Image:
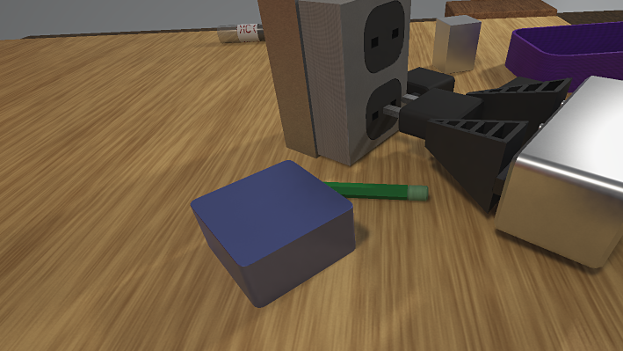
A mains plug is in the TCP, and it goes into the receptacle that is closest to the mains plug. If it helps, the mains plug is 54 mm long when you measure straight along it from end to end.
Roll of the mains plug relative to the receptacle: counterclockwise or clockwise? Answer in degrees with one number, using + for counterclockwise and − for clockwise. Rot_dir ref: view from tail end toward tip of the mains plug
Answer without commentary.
0

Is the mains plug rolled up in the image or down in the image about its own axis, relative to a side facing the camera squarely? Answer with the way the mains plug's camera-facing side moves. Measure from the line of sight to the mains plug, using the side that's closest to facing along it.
down

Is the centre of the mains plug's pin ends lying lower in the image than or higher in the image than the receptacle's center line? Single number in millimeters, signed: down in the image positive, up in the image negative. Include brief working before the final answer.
Tip at (394, 103), receptacle at (384, 109)
Gap along the axis ≈ 2.5 mm
Pushed straight in, it lands at (391, 102)
Its miss has a component of 8.7 px up in the image
Scale that way ≈ 1.55 px/mm
Offset = 8.7 / 1.55 = 5.6 mm
Final answer: -5.6

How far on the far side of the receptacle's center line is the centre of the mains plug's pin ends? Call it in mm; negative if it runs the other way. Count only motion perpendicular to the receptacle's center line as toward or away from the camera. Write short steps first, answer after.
Tip at (394, 103), receptacle at (384, 109)
Gap along the axis ≈ 2.5 mm
Pushed straight in, it lands at (391, 102)
Its miss has a component of 5.3 px away from the camera
Scale that way ≈ 0.72 px/mm
Offset = 5.3 / 0.72 = 7.4 mm
Final answer: 7.4

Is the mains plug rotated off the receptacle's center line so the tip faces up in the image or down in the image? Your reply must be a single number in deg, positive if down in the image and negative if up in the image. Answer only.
-1
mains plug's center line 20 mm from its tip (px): (419, 110)
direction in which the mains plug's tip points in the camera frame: [-0.76, -0.41, 0.50]
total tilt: 3°
